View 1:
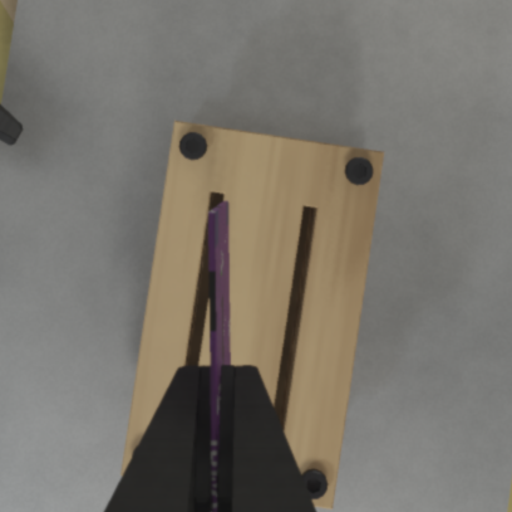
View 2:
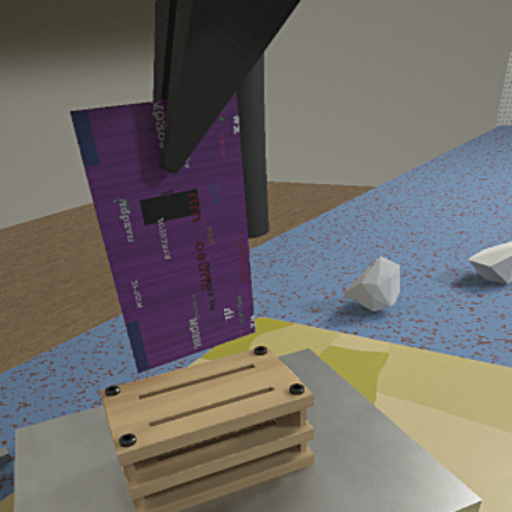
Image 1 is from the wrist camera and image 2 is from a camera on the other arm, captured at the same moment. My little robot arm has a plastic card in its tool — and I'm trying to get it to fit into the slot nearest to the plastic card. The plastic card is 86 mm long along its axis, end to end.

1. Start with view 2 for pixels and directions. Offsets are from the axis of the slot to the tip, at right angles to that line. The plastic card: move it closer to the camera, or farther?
Closer

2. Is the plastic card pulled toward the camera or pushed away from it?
pushed

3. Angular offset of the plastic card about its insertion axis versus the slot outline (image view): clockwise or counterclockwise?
counterclockwise

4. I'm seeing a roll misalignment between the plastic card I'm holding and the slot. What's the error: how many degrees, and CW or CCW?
9° CCW

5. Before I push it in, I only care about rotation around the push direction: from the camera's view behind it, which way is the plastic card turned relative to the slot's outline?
Counterclockwise

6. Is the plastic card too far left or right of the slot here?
left
